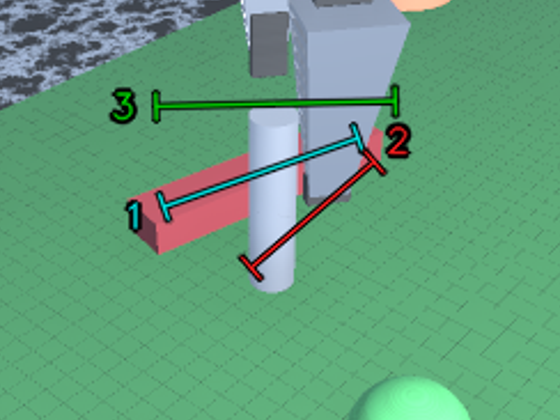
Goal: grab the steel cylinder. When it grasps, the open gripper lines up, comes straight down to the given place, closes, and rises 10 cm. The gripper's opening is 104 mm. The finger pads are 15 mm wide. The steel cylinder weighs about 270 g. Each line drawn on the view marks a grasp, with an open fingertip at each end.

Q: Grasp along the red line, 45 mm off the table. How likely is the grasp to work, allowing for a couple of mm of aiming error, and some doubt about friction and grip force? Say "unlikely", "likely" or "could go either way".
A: unlikely
